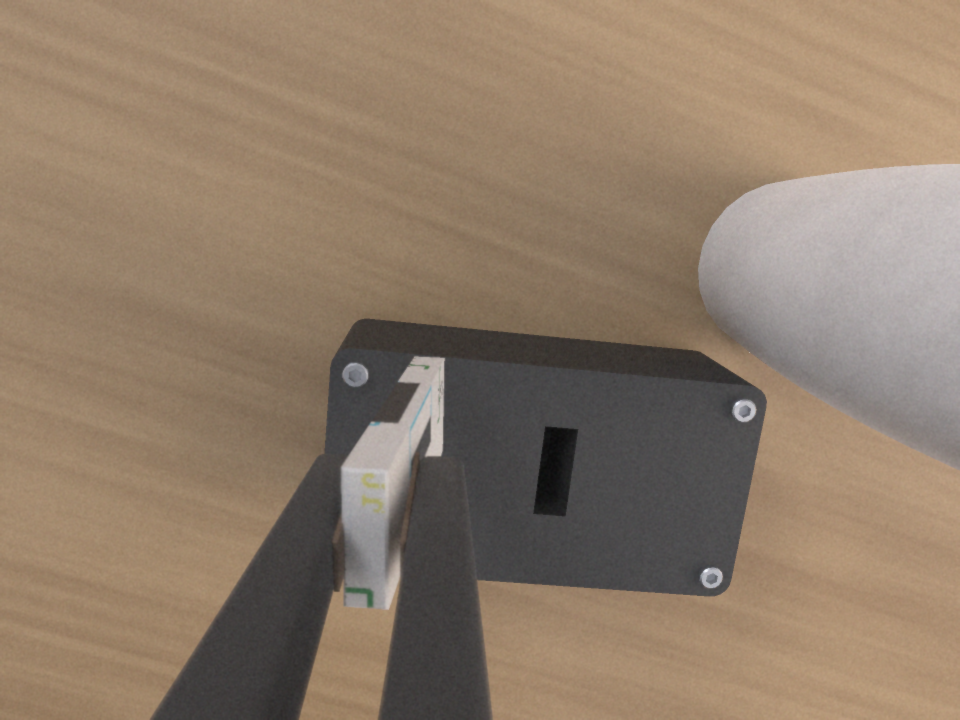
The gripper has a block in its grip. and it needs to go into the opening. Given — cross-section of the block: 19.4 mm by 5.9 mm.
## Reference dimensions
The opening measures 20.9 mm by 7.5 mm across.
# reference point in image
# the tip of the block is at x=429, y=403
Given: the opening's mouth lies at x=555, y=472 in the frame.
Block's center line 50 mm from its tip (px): x=376, y=515
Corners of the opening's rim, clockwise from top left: x=545, y=426, x=578, y=429, x=565, y=516, x=533, y=513
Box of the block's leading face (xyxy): [414, 356, 444, 449]
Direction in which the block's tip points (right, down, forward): [0.08, -0.24, 0.97]
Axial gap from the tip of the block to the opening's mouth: 11.3 mm
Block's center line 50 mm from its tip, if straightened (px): x=425, y=510
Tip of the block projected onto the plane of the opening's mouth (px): x=429, y=388
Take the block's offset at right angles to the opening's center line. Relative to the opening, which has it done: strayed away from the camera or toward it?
toward
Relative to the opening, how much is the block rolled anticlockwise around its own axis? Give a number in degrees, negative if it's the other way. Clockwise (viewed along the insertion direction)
5
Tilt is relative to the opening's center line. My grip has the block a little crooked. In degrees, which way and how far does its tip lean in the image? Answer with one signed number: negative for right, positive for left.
-8°
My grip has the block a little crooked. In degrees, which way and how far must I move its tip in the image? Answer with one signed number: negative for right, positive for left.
8°
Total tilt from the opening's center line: 8 deg
